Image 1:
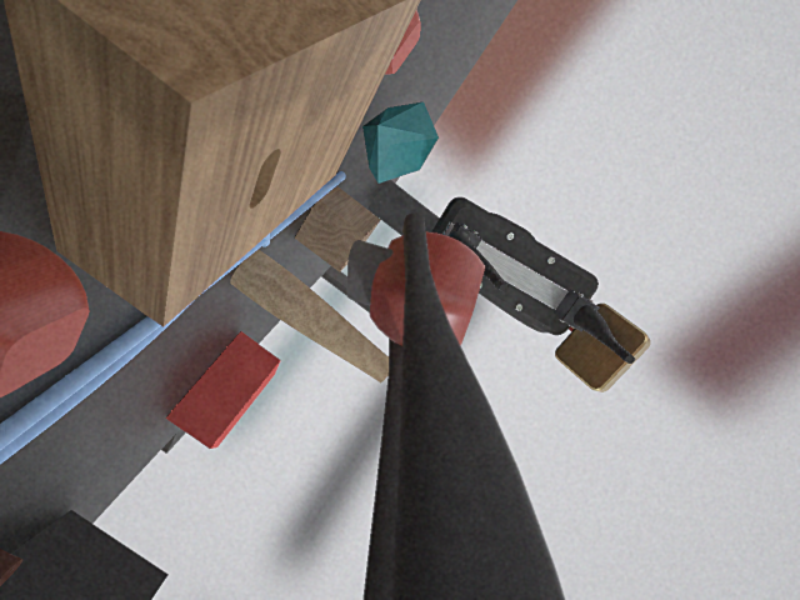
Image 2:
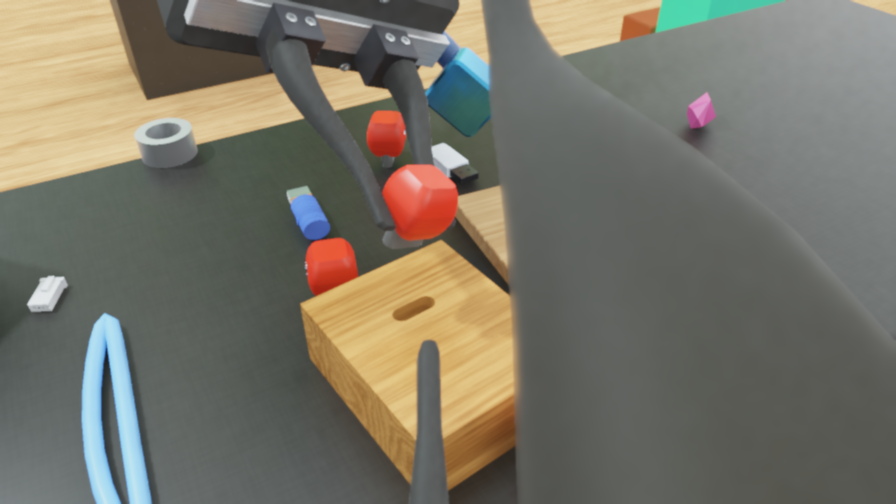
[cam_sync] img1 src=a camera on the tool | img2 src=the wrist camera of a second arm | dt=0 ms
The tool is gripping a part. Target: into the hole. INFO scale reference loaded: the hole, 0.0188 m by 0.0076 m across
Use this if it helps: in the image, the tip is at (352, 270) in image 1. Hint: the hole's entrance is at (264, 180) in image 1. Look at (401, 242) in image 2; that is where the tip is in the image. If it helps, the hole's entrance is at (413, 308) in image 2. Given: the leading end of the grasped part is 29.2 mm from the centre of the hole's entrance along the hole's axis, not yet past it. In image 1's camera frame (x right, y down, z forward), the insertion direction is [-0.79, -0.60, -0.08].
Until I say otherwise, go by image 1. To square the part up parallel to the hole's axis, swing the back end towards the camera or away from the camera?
away
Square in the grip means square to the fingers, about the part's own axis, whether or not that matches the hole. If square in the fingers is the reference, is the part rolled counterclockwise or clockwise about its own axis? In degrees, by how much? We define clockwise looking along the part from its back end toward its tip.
5° counterclockwise
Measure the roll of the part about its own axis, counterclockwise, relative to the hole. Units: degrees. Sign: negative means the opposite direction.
+1
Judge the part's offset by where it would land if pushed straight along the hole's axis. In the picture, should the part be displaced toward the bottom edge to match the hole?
No
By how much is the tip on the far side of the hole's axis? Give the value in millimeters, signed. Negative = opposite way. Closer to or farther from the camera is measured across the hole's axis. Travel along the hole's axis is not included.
-3
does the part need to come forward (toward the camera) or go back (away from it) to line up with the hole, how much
back, 3 mm
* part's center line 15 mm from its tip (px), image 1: (413, 288)
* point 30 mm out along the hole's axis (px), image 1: (366, 257)
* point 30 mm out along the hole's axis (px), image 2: (411, 248)
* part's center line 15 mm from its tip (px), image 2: (416, 209)
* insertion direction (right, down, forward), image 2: [0.00, 0.78, 0.62]
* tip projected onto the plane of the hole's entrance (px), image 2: (405, 301)
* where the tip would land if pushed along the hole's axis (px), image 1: (249, 192)
